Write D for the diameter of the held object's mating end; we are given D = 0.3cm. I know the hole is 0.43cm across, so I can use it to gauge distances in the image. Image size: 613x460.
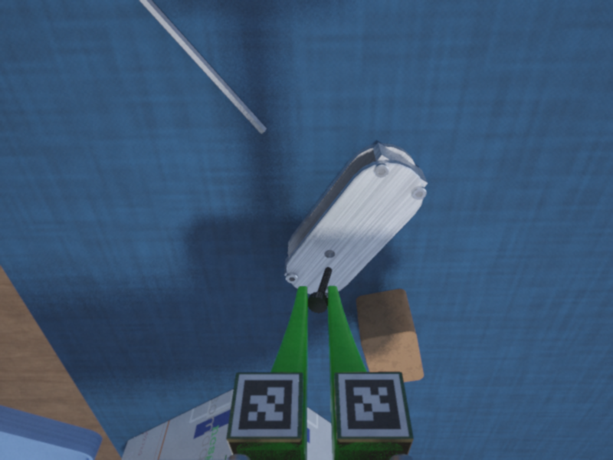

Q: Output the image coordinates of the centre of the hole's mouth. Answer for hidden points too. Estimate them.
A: (329, 253)

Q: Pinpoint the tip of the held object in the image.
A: (328, 269)

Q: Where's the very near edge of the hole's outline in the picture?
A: (329, 249)

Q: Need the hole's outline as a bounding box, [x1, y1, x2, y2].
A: [324, 249, 335, 258]

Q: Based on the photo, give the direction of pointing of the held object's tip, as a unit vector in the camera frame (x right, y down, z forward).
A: [0.23, -0.49, 0.84]

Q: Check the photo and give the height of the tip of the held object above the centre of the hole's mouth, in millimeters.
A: 7.5 mm

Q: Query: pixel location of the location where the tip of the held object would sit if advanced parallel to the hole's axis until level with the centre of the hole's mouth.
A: (328, 257)

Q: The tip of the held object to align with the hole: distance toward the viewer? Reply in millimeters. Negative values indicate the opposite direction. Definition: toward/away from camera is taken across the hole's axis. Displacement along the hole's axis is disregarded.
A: 1.6

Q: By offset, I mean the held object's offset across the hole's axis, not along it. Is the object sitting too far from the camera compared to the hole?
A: Yes

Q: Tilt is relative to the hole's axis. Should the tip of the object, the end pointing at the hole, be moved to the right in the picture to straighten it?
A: No

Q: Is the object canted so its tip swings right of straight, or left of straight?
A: Right

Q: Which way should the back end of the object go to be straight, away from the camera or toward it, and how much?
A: Away from the camera, 8 degrees.

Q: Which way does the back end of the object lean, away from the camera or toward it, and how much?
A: Toward the camera, 8 degrees.
